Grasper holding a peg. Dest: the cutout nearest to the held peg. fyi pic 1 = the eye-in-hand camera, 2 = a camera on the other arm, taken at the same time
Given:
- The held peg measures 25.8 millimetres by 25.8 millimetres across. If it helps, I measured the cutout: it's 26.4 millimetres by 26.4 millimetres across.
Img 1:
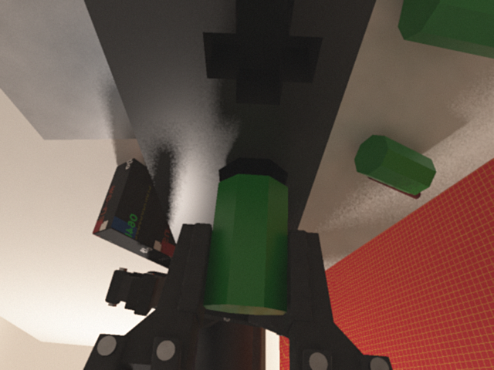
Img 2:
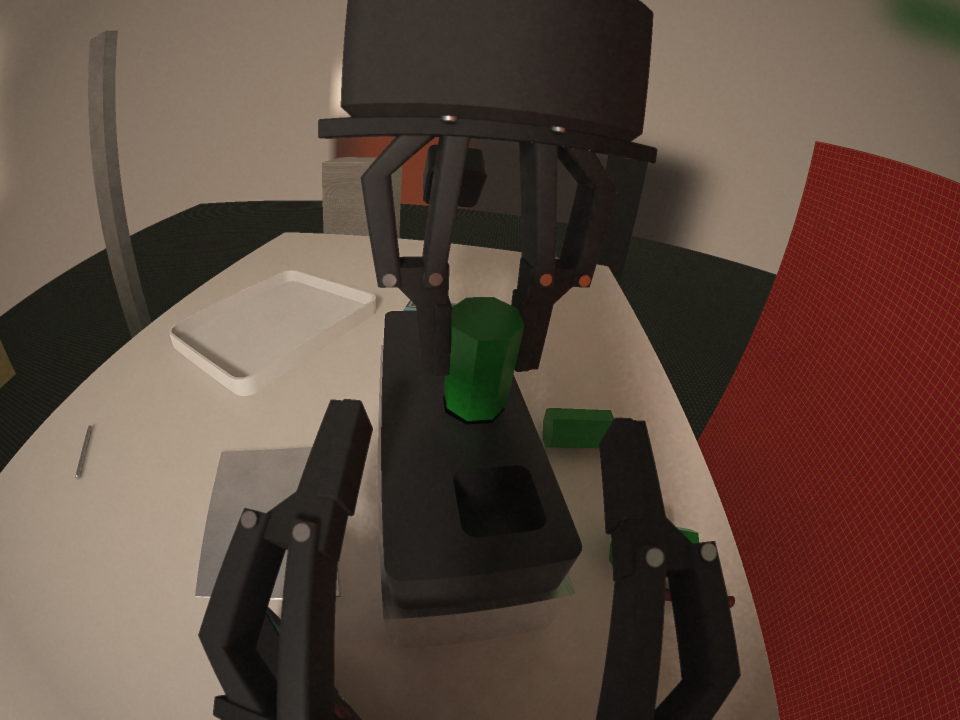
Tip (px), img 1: (252, 191)
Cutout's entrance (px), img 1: (252, 180)
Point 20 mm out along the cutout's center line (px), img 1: (251, 225)
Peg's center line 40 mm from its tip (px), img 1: (245, 300)
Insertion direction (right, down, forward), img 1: [0.05, -0.81, 0.58]
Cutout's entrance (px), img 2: (473, 403)
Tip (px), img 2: (475, 396)
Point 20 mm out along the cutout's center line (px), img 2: (477, 366)
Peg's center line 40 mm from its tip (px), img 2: (485, 323)
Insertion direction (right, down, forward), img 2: [-0.10, 0.82, 0.56]
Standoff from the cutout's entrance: 4.6 mm
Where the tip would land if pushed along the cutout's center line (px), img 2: (474, 404)
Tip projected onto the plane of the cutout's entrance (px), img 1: (253, 181)
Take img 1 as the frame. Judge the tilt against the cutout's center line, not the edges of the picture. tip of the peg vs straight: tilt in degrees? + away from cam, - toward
-8°
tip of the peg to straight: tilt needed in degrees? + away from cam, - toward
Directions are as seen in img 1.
+8°
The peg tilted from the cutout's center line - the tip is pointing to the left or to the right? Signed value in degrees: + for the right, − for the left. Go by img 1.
1
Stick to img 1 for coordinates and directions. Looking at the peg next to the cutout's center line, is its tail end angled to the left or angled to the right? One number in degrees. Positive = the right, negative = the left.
-1
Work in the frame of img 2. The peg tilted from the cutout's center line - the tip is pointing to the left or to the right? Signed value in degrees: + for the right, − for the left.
-1
